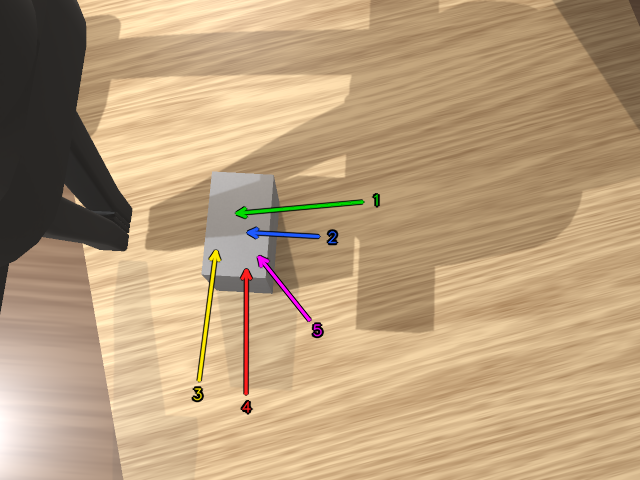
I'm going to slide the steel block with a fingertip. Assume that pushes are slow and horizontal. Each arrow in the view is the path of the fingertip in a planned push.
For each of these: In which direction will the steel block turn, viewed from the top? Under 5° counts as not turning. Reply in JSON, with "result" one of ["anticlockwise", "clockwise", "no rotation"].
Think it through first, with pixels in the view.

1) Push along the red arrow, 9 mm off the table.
Center of mass: [243, 235]
Path: [246, 393] to [246, 270]
The line of the push goes through the center of mass.
That leaves almost no lever to turn it.
Answer: {"result": "no rotation"}
